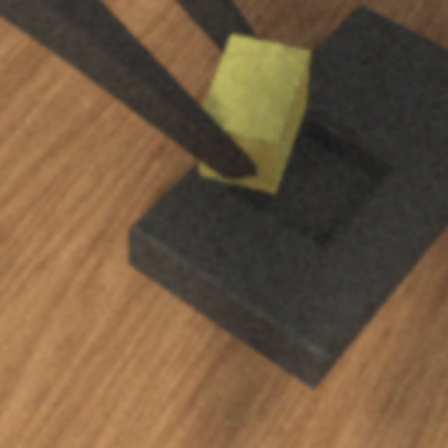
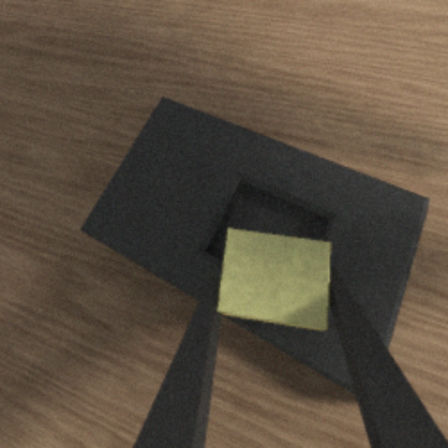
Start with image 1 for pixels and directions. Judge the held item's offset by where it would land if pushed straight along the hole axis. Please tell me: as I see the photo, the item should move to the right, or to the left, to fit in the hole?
To the right

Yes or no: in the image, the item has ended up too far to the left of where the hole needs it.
Yes

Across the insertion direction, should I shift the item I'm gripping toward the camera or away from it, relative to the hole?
I should shift it away from the camera.

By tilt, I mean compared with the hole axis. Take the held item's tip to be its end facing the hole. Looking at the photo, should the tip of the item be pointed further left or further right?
It should be pointed further left.

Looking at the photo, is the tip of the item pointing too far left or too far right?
It's pointing too far right.

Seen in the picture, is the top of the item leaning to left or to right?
left

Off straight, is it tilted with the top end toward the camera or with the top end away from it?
Top toward

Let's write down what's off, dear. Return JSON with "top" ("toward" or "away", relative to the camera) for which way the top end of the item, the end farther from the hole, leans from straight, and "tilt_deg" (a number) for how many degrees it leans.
{"top": "toward", "tilt_deg": 10}

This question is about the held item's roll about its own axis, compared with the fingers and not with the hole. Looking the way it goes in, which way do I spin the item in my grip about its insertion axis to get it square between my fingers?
Counterclockwise

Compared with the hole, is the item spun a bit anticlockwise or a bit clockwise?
anticlockwise

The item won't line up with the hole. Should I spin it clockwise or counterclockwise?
Spin it 19° clockwise.
